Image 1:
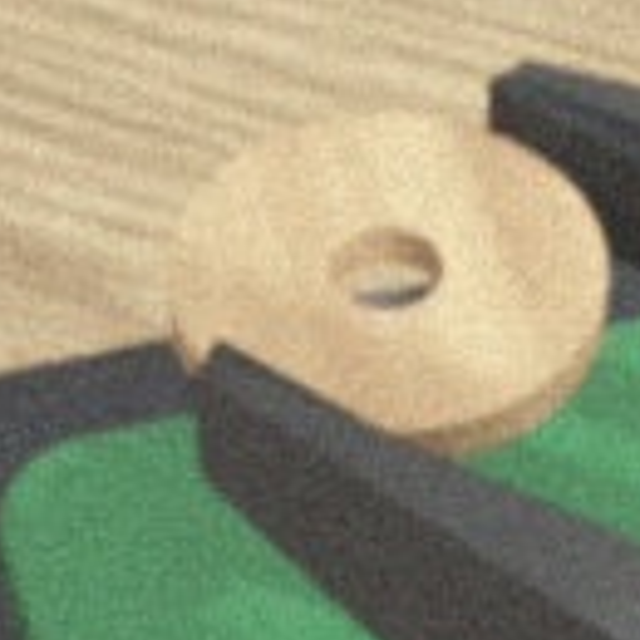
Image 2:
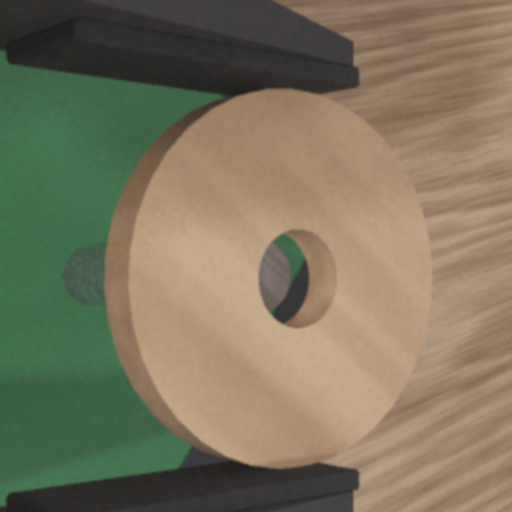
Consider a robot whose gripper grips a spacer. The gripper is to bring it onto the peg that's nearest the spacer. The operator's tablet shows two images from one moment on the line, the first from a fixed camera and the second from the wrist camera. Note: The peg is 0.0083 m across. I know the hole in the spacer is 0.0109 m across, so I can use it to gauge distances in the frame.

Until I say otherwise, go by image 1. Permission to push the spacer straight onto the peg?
Yes. It's lined up and straight, so slide it straight on.
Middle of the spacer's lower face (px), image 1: (386, 304)
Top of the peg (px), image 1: (383, 320)
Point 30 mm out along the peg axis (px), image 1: (383, 95)
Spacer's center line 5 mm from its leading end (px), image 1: (386, 268)
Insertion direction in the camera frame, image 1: [0.07, 0.65, 0.76]
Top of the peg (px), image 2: (261, 275)
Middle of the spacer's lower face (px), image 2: (271, 278)
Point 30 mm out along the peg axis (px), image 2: (450, 275)
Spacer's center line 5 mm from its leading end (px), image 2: (298, 278)
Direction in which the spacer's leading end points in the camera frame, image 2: [-0.71, 0.00, 0.71]
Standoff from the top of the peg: 2.0 mm
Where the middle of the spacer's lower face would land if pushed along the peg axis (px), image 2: (260, 278)
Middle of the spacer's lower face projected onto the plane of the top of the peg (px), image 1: (386, 319)
